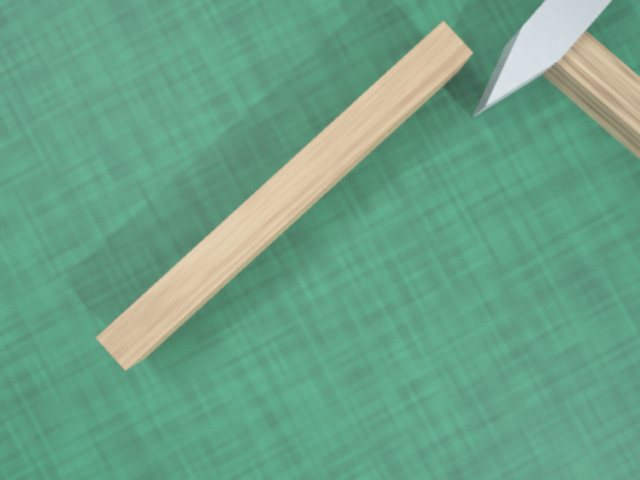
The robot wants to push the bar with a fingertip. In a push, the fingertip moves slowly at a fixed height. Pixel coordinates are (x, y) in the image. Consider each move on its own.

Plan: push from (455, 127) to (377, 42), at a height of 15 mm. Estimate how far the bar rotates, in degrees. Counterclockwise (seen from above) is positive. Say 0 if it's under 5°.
18

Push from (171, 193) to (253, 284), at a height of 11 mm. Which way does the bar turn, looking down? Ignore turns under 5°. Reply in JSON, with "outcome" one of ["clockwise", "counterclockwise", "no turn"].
{"outcome": "counterclockwise"}

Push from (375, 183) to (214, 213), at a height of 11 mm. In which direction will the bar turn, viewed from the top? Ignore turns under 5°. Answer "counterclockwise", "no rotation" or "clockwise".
no rotation

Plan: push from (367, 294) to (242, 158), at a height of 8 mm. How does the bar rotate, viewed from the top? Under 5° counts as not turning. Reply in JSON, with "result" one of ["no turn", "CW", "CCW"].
{"result": "CW"}

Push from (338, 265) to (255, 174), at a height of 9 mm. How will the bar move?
It slides, and turns clockwise by about 10° (seen from above).

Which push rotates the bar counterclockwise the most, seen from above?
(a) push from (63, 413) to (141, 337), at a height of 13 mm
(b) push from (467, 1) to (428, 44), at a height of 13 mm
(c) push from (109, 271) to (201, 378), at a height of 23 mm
(c)
